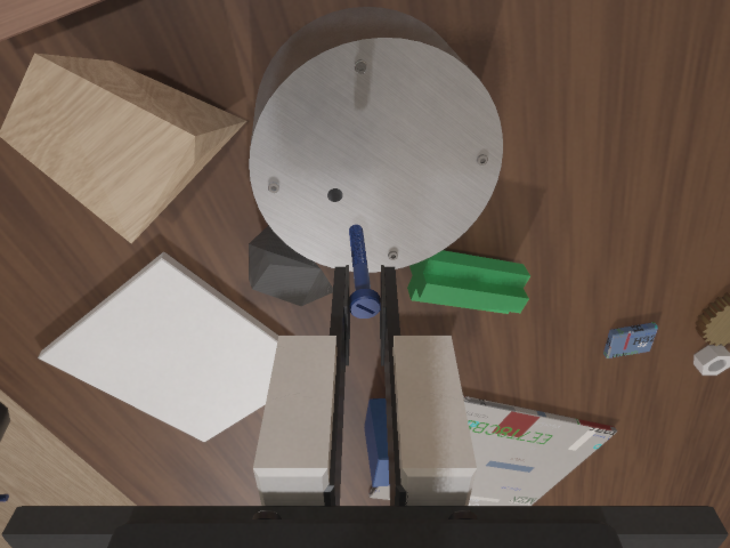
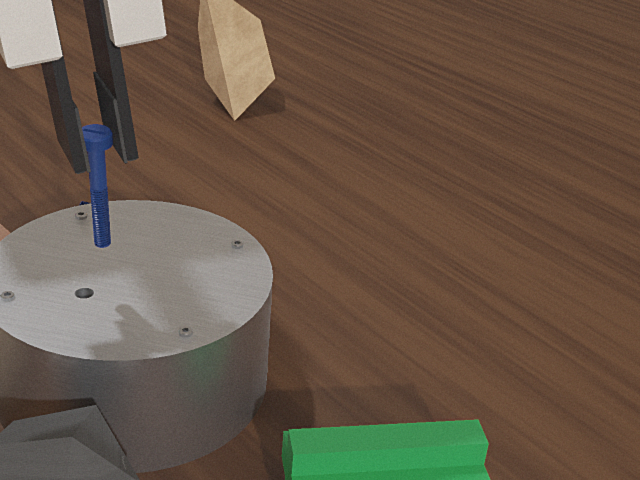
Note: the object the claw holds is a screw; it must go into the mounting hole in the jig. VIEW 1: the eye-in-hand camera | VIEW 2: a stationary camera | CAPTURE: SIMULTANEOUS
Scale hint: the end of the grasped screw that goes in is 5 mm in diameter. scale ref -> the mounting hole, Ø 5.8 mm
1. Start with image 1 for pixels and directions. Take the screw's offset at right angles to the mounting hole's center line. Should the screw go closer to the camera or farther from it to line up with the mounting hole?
Closer

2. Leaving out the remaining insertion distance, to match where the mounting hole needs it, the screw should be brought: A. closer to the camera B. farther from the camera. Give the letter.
A

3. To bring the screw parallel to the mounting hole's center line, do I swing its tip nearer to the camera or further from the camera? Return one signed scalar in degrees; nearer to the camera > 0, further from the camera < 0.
-4

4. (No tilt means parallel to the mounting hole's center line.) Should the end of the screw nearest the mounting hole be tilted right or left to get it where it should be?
left

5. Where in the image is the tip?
(355, 229)

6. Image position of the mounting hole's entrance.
(335, 195)

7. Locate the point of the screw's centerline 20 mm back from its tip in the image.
(360, 268)

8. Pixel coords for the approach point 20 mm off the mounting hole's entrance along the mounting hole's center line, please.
(339, 224)

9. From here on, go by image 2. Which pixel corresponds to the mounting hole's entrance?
(84, 293)

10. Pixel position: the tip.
(102, 243)

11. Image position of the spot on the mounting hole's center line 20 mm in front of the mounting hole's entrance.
(80, 237)

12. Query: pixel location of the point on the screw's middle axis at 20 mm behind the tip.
(98, 186)

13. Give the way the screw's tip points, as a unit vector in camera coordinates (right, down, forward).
[-0.07, 0.81, 0.58]

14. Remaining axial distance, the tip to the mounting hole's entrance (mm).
18.7 mm

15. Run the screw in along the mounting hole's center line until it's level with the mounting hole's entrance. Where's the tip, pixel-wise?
(105, 295)

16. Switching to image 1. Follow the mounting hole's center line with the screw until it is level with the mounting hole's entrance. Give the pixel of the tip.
(350, 201)

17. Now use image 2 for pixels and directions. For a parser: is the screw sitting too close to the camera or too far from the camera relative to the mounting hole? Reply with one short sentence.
It is too close to the camera.

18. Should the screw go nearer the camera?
No

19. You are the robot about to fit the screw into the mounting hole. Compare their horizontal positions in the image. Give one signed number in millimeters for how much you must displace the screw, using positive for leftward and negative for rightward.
+6.2 mm

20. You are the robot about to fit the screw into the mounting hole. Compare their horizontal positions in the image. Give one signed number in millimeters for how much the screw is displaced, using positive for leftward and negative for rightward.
-6.2 mm

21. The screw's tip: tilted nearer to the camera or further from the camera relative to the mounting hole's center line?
Further

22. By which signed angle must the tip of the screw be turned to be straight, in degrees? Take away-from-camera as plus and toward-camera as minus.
-4°

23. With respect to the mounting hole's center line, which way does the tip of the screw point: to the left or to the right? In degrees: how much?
Right, 1°

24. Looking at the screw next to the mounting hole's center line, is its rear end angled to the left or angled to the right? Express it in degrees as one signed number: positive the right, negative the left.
-1
